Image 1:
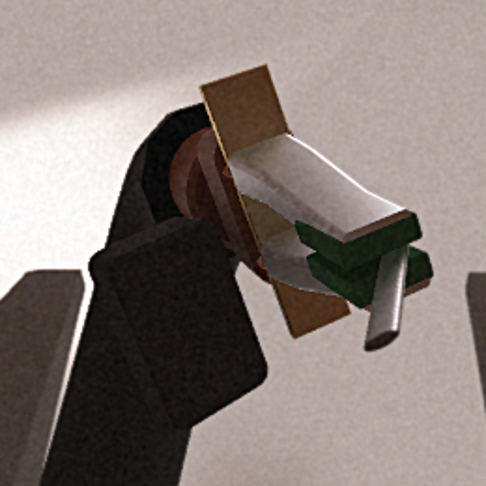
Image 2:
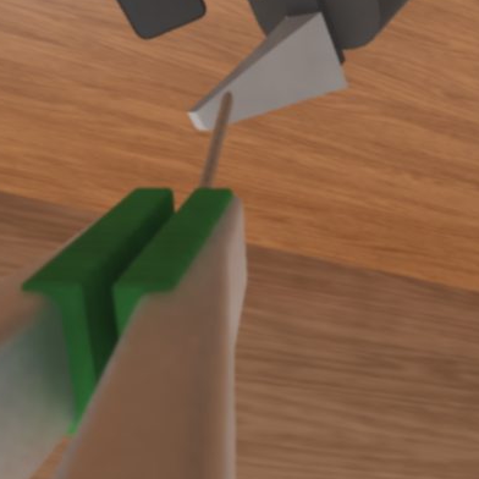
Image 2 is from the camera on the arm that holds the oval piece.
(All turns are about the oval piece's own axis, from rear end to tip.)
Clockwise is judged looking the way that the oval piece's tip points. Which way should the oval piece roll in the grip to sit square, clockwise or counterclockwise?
Counterclockwise
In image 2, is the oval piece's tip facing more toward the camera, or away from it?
Away
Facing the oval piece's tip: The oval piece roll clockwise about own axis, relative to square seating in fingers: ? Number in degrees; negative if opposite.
-15
